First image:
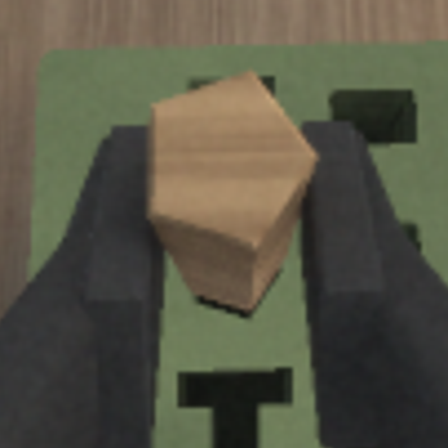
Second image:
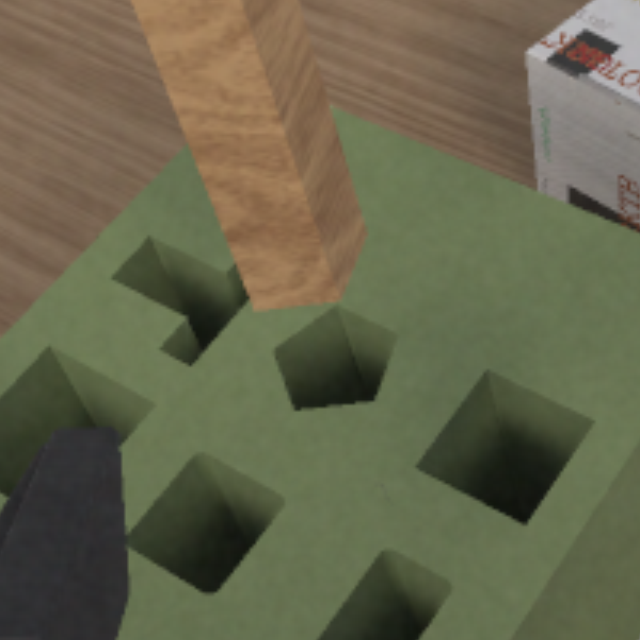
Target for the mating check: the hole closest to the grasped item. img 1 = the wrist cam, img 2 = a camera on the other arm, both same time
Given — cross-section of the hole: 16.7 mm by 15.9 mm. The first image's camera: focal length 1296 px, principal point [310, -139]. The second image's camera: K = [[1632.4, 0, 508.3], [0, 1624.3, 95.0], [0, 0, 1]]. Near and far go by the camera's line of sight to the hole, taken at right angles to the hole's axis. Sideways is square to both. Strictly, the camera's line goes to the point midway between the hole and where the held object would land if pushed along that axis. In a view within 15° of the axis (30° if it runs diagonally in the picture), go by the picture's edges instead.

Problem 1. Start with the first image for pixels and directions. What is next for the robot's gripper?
It's lined up and straight, so guide it straight in.
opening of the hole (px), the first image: [233, 270]
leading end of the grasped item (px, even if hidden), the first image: [233, 258]
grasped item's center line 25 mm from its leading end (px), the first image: [232, 242]
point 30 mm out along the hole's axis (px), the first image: [233, 253]
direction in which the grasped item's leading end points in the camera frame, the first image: [-0.05, 0.38, 0.93]
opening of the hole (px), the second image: [335, 359]
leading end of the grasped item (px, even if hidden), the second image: [300, 261]
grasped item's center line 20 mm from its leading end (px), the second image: [262, 152]
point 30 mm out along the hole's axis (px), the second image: [282, 214]
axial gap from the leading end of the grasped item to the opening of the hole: 21 mm
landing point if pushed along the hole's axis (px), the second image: [335, 359]
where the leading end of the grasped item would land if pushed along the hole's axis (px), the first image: [233, 269]
